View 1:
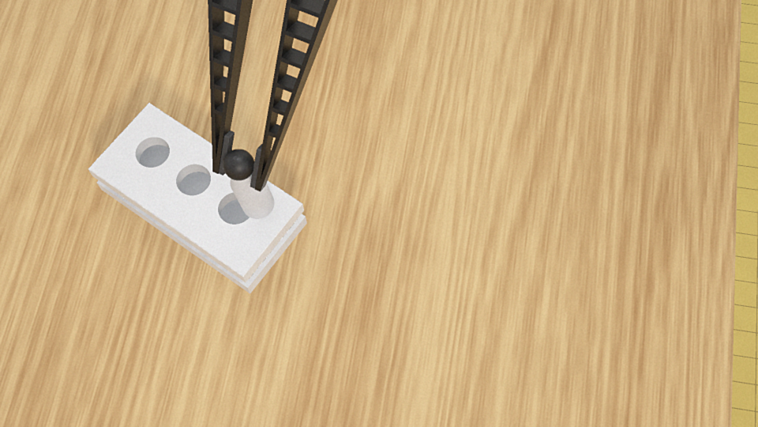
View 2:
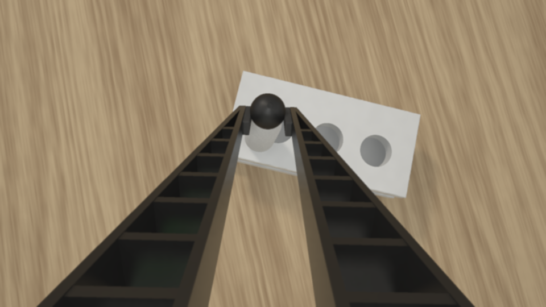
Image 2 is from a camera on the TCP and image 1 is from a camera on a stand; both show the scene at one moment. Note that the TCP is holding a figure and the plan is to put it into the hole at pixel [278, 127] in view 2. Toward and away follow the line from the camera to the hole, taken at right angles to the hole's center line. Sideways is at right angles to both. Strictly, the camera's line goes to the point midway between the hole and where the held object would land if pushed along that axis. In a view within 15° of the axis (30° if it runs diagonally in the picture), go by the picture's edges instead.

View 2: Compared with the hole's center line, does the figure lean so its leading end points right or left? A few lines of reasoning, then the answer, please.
Leading end at [259, 137]
30 mm back along its center line: [265, 120]
If it were straight, that would be at [261, 123]
The difference has a component of 3.5 px right
At about 2.54 px/mm, that's 3.5 / 2.54 = 1.4 mm
Its top leans asin(1.4 / 30) = 3° that way, so its leading end points left
So: Left
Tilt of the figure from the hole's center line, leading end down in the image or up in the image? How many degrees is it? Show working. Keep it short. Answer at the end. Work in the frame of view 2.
Leading end at [259, 137]
30 mm back along its center line: [265, 120]
If it were straight, that would be at [261, 123]
The difference has a component of 3.8 px up in the image
At about 2.49 px/mm, that's 3.8 / 2.49 = 1.5 mm
Its top leans asin(1.5 / 30) = 3° that way, so its leading end points down in the image
So: Down, 3°
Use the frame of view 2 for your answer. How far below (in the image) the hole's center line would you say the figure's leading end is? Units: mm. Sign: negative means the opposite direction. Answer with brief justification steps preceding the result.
Leading end at [259, 137], hole at [278, 127]
Gap along the axis ≈ 0.6 mm
Pushed straight in, it lands at [259, 137]
Its miss has a component of 10.8 px down in the image
Scale that way ≈ 2.04 px/mm
Offset = 10.8 / 2.04 = 5.3 mm
So: +5.3
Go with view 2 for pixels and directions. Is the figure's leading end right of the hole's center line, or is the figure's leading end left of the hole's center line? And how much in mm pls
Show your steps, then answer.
Leading end at [259, 137], hole at [278, 127]
Gap along the axis ≈ 0.6 mm
Pushed straight in, it lands at [259, 137]
Its miss has a component of 18.6 px left
Scale that way ≈ 2.07 px/mm
Offset = 18.6 / 2.07 = 9.0 mm
So: Left, 9.0 mm
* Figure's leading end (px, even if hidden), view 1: [258, 204]
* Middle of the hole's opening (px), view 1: [235, 208]
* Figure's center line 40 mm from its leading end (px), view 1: [239, 166]
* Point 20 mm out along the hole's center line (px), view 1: [228, 188]
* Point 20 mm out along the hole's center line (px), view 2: [281, 117]
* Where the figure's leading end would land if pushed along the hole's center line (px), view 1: [258, 204]
